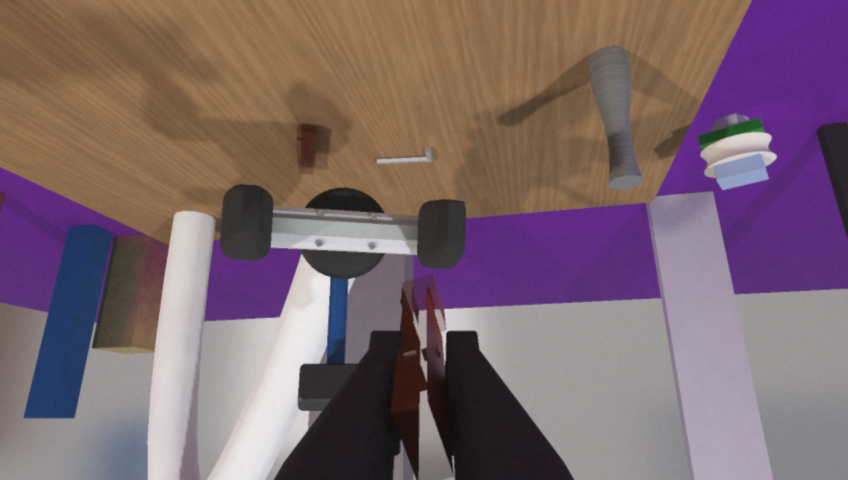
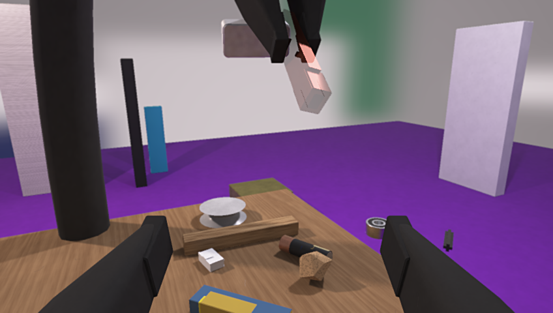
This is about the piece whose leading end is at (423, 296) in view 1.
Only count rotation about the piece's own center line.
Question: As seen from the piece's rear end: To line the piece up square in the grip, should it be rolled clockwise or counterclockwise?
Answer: Clockwise
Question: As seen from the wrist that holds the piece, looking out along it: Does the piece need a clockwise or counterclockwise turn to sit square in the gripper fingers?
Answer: Clockwise
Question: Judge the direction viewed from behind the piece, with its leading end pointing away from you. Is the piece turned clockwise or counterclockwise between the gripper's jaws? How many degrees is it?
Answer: 17 degrees counterclockwise
